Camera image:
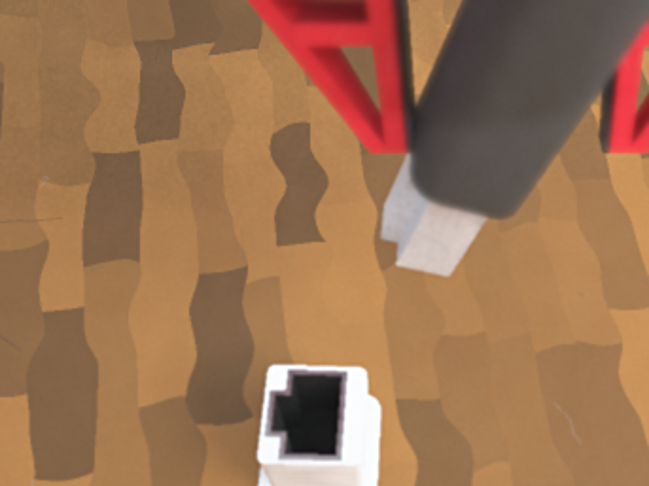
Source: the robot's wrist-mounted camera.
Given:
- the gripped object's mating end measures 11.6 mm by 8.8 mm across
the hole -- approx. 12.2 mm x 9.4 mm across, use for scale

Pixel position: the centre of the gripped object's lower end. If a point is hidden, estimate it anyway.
(424, 232)
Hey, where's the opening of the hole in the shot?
(314, 414)
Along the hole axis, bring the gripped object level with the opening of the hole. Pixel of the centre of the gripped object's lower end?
(416, 327)
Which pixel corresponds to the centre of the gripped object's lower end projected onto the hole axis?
(296, 332)
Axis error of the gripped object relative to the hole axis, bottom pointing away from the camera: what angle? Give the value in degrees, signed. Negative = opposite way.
-1
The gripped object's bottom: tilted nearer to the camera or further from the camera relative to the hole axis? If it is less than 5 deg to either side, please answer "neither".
neither
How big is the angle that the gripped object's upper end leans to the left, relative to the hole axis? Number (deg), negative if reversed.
-15
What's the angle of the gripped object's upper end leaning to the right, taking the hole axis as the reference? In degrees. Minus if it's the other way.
15
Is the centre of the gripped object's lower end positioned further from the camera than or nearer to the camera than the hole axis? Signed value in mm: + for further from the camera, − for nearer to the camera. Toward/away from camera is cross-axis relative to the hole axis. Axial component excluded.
13
